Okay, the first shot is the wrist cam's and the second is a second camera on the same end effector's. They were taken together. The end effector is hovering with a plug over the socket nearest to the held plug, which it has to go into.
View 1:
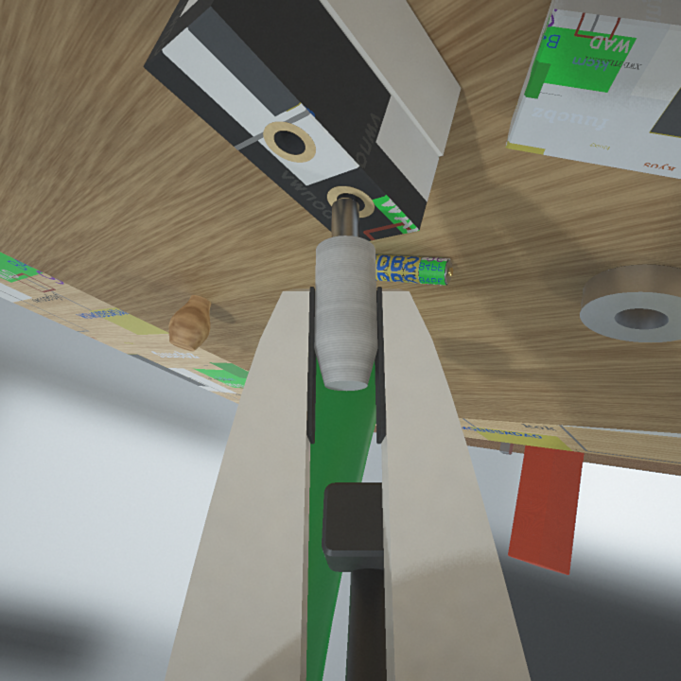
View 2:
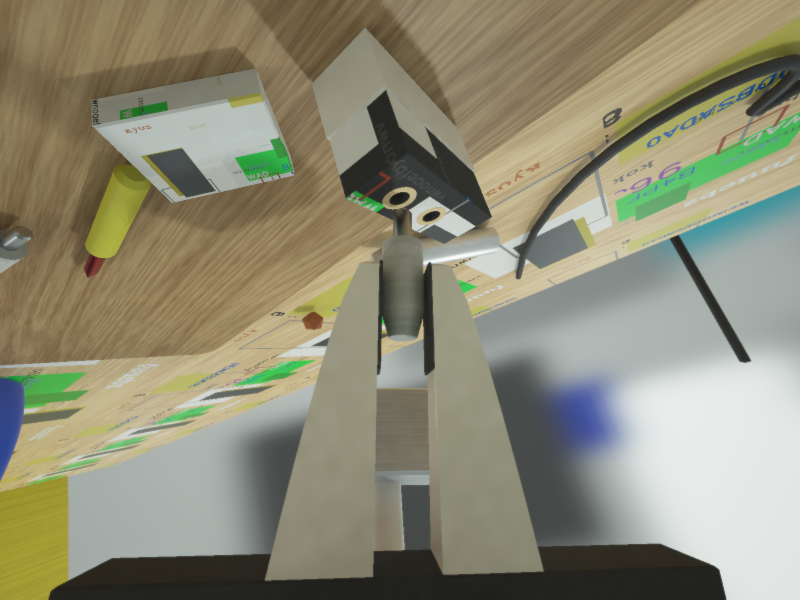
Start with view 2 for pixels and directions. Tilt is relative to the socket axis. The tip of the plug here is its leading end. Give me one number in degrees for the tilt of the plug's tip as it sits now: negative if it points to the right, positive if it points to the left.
-15.4°
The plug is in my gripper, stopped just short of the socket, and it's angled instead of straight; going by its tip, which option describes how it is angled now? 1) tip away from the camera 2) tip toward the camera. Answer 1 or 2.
1
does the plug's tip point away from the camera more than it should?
yes
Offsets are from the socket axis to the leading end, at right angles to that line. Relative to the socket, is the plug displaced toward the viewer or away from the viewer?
Away from the viewer
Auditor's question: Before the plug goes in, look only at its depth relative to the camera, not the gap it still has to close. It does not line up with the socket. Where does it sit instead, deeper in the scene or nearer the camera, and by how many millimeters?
Deeper in the scene, 3.2 mm
